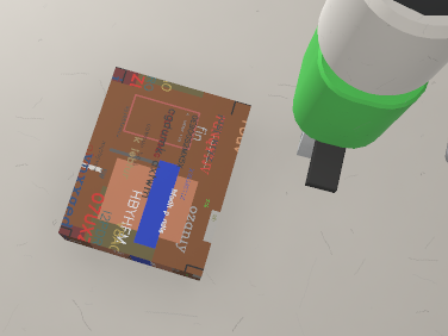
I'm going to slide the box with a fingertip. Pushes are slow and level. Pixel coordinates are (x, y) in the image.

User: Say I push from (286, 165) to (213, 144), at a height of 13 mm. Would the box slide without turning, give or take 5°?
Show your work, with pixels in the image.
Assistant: In the image, it goes mostly left.
The center of mass is at (157, 173).
The push's line passes above the center of mass.
Pushing left, above the center of mass, turns it counterclockwise.
Answer: No.
